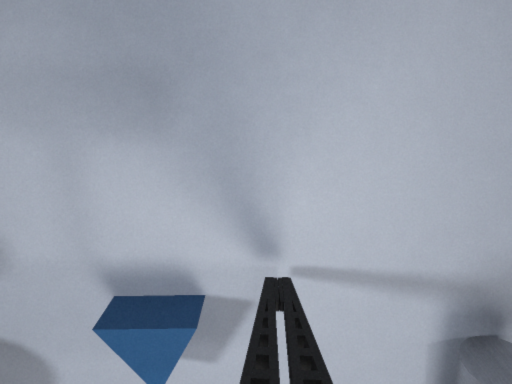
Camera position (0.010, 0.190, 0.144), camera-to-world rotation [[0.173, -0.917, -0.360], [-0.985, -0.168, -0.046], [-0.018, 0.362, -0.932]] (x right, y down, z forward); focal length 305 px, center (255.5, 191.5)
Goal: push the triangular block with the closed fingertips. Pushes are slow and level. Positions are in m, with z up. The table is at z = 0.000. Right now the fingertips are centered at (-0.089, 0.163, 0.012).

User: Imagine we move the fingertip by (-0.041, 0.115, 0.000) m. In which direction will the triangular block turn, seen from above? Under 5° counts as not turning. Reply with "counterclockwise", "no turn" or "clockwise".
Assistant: no turn

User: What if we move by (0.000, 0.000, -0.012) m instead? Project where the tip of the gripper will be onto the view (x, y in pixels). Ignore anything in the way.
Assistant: (276, 268)

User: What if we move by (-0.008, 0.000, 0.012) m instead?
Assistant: (275, 310)

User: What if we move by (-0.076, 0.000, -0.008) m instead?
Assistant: (253, 371)
